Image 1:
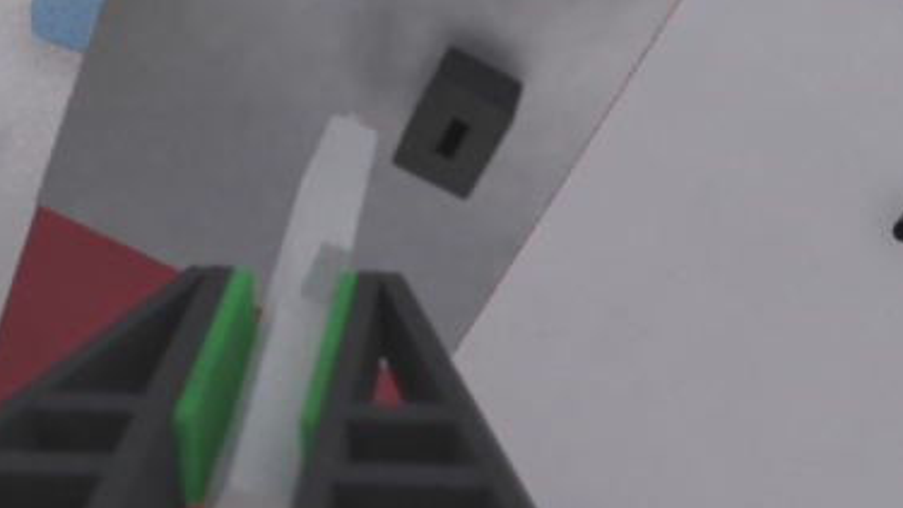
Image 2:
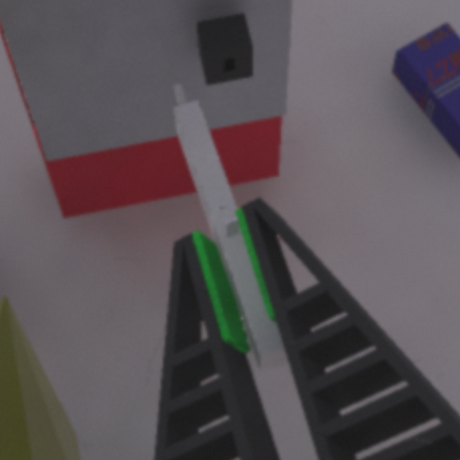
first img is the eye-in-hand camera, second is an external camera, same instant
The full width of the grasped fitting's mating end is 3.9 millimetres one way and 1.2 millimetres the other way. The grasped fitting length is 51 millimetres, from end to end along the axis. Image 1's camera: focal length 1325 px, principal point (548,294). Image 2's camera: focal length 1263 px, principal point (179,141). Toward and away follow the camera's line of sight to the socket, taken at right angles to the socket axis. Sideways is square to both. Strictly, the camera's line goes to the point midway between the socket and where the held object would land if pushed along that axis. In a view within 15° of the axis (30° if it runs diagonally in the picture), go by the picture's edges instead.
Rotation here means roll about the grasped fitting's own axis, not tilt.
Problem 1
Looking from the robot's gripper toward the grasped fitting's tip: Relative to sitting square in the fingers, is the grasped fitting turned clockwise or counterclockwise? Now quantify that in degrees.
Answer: clockwise, 24.5 degrees
